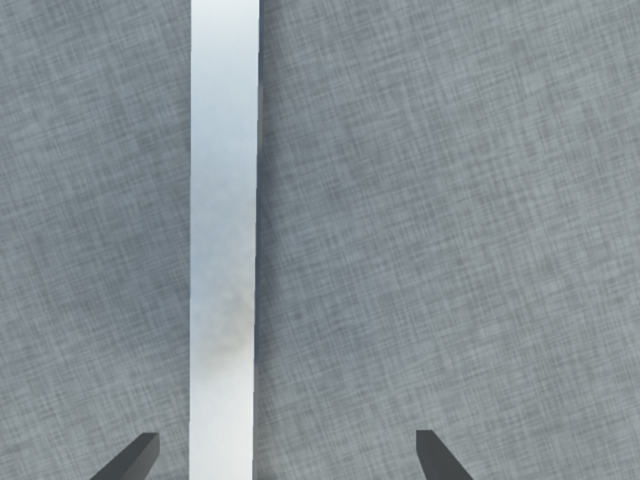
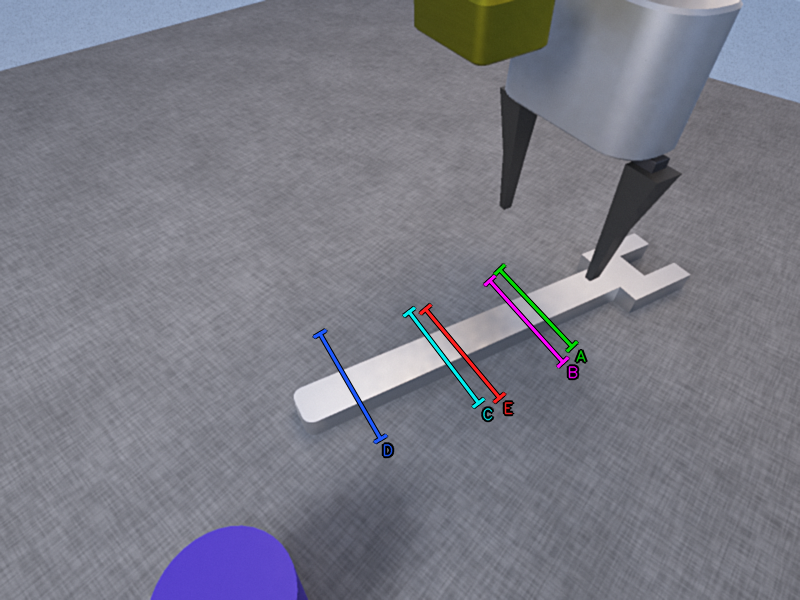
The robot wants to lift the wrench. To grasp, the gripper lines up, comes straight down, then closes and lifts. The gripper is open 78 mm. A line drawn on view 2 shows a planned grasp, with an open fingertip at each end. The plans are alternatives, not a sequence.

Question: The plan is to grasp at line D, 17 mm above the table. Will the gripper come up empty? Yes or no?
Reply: Yes

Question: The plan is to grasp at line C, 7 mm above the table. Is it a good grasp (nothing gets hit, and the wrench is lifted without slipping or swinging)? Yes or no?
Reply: No
